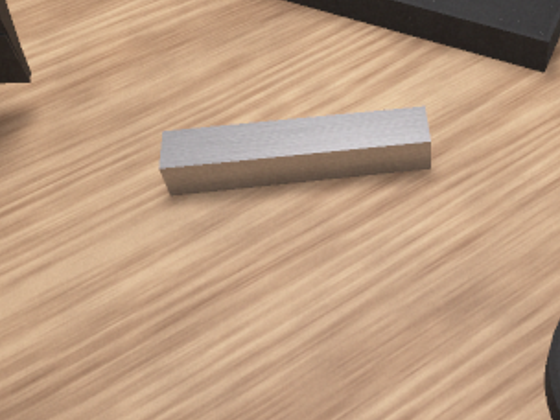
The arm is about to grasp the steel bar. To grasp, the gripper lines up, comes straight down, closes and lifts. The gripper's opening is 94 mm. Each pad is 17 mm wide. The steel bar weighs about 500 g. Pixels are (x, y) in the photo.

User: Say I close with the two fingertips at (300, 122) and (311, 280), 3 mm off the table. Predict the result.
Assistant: It's held firmly, and lifts cleanly.
